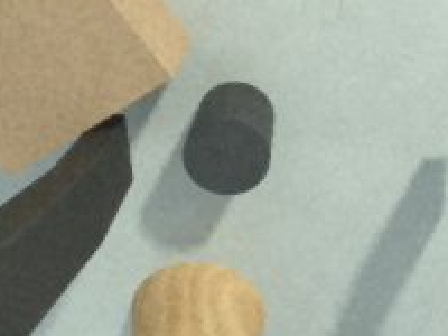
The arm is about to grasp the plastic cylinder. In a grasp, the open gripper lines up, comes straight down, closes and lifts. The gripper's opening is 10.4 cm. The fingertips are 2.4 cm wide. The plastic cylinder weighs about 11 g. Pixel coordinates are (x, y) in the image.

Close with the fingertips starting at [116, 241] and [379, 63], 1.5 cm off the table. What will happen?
It's held firmly, and lifts cleanly.
